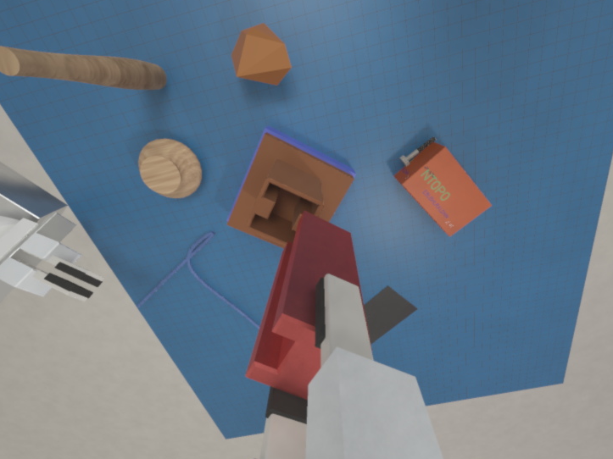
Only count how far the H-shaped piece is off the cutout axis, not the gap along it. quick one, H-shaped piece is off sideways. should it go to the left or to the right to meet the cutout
to the left
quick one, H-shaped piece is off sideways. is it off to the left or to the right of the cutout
to the right
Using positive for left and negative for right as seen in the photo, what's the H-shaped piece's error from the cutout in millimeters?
-26.9 mm
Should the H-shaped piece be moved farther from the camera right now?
No
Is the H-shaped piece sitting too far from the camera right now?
Yes
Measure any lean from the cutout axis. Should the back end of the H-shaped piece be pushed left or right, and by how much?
Right, 3°
